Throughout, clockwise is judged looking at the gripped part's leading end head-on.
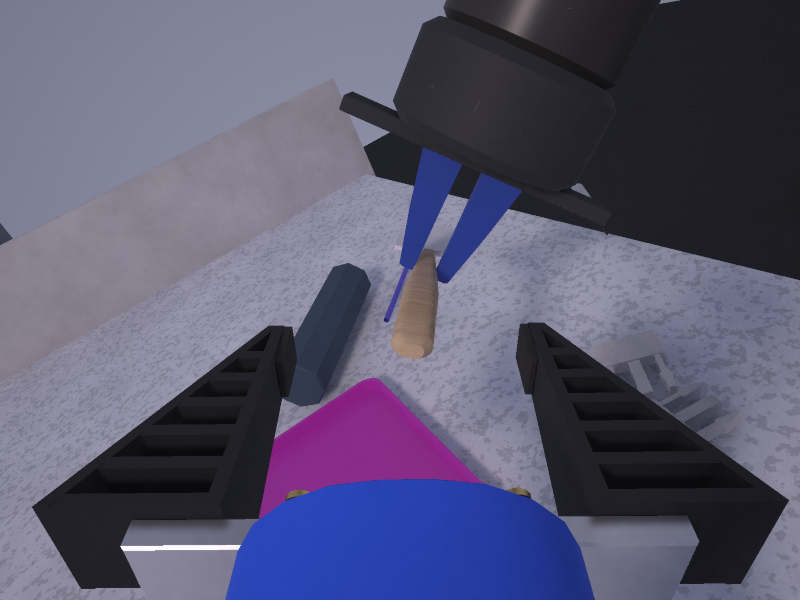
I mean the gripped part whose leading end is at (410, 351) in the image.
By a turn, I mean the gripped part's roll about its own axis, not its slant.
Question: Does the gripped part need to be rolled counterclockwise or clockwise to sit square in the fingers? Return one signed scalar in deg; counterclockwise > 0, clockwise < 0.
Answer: -15.5
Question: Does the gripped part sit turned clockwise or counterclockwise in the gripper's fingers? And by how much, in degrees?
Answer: Counterclockwise, 15.5°
